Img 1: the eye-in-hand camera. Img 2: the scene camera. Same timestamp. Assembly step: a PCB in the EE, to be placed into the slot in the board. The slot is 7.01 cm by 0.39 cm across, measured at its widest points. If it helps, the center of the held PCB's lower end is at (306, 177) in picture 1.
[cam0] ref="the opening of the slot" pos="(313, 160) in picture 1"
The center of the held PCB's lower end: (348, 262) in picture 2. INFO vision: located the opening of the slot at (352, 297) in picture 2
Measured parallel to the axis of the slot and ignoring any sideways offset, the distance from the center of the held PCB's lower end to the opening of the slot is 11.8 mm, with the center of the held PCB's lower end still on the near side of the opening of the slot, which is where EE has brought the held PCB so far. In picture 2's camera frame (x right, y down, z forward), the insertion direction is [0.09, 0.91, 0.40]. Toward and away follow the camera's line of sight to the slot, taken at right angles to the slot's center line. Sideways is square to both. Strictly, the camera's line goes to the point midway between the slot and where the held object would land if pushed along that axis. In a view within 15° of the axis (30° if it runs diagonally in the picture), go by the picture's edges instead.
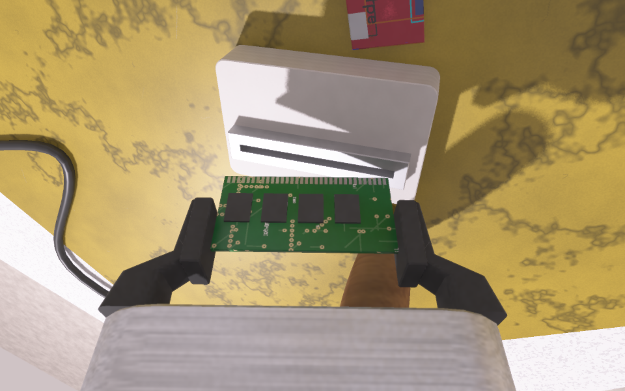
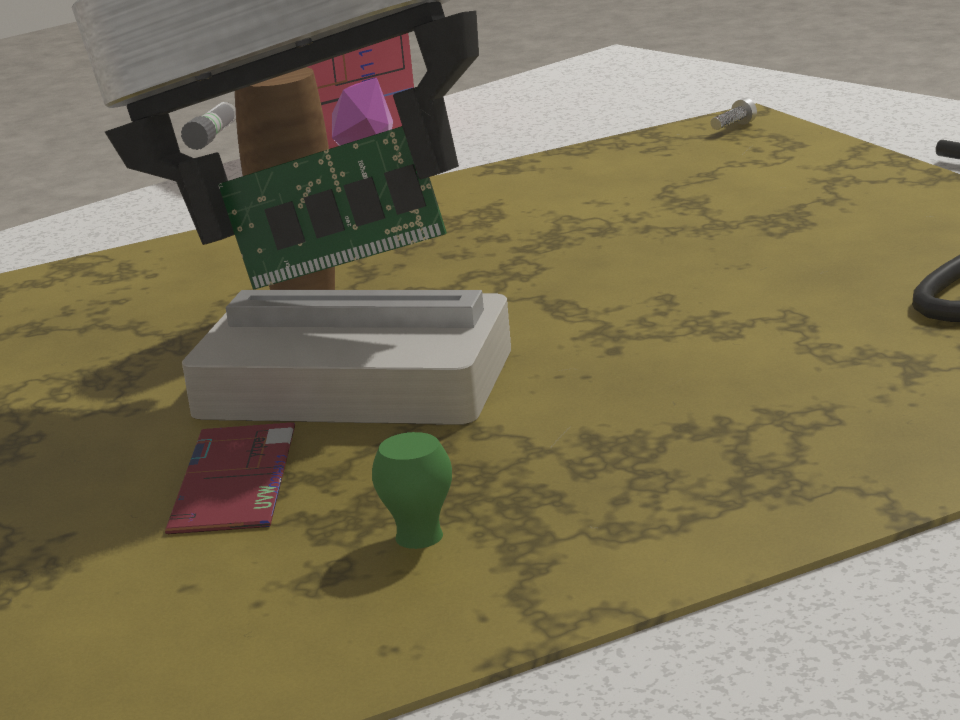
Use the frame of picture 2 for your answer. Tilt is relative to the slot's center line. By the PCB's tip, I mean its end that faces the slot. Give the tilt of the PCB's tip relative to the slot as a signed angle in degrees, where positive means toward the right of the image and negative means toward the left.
+11°
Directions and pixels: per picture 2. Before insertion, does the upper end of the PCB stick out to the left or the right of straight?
left
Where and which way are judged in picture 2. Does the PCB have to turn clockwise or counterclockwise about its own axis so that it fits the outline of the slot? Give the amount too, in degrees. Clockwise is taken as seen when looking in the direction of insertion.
counterclockwise, 1 degree
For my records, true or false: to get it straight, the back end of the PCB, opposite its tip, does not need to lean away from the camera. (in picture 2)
True
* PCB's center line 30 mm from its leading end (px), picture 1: (304, 239)
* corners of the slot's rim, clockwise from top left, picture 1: (239, 144), (394, 171), (393, 178), (240, 151)
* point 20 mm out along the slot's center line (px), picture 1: (299, 188)
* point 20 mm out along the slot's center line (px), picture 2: (345, 238)
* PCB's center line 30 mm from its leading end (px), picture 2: (318, 170)
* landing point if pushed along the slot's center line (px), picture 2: (352, 297)
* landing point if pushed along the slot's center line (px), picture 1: (314, 162)
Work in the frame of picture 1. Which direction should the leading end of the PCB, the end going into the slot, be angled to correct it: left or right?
right
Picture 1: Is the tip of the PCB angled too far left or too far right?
Too far left
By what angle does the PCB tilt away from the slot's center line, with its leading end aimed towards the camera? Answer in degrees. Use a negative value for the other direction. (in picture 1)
5
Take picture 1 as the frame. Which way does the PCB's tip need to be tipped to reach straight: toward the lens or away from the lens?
Away from the lens, by 5°.
